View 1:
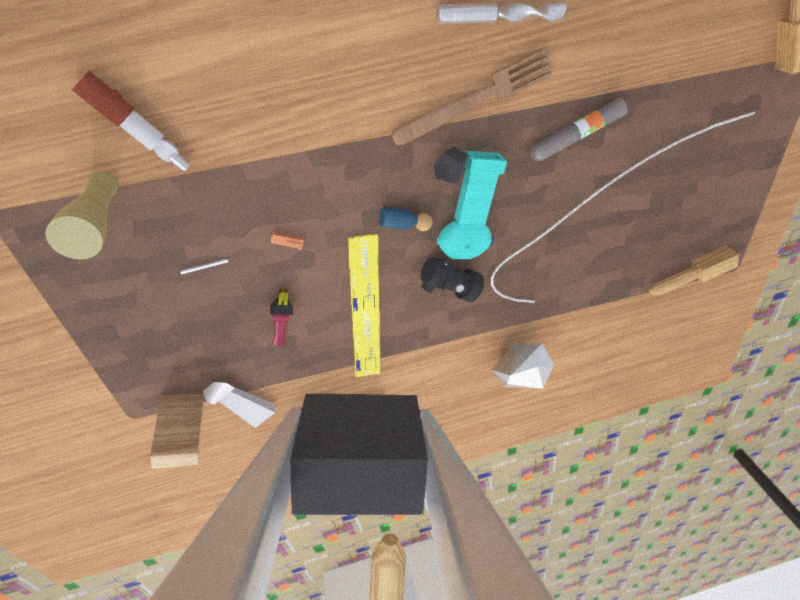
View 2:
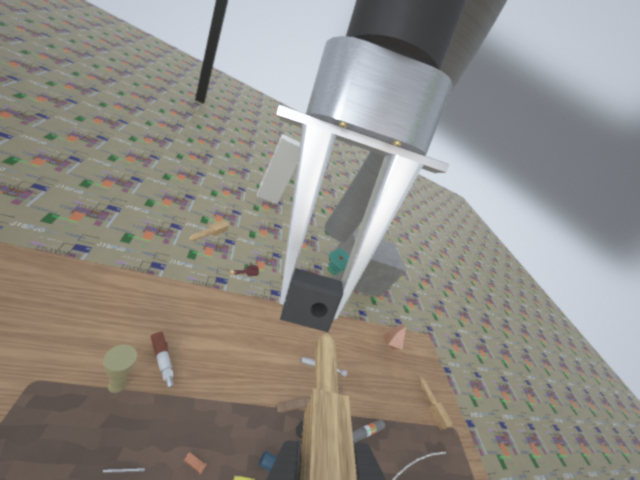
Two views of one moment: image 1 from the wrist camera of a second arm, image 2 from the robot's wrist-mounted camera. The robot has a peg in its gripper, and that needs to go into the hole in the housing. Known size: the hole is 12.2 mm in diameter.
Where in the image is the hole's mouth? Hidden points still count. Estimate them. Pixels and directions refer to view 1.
(376, 482)

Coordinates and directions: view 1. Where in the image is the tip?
(390, 539)

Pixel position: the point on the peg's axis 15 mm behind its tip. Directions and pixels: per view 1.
(387, 574)

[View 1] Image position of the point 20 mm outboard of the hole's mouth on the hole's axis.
(374, 533)

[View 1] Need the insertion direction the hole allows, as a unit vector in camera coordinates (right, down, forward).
[0.05, -0.94, -0.33]

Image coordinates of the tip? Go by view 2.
(325, 336)

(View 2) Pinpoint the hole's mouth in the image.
(318, 310)

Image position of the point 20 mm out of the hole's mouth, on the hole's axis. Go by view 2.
(318, 328)

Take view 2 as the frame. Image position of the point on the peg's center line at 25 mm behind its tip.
(325, 368)

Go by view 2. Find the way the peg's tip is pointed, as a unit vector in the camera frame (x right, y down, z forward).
[0.01, -0.33, 0.94]

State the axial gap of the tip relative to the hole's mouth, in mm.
24

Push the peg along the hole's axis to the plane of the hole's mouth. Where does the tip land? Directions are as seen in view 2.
(325, 313)

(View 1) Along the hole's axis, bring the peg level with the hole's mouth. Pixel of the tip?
(393, 479)

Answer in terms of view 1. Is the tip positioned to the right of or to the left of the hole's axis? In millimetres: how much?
5 mm right

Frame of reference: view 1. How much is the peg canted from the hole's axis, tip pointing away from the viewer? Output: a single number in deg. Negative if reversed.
1

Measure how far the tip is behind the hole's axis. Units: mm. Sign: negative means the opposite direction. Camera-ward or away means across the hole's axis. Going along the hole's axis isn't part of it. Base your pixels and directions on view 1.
2

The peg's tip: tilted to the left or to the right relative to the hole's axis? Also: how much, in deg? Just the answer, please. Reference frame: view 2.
0°
